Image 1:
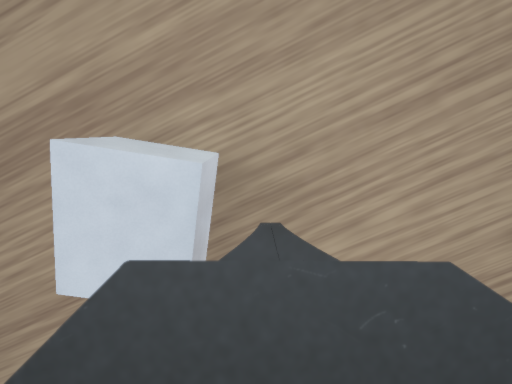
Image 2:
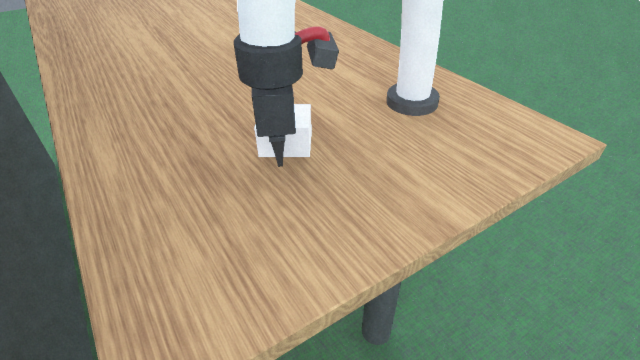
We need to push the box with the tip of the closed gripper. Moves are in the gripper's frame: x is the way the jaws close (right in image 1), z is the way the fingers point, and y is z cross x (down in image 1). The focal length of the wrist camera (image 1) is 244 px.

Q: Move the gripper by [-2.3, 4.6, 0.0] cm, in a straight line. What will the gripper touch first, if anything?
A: Nothing

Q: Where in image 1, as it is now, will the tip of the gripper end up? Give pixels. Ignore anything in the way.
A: [233, 292]

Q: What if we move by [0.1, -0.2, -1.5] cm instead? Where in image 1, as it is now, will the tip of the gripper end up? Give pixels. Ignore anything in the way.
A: [274, 234]

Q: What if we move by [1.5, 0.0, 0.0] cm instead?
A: [295, 227]
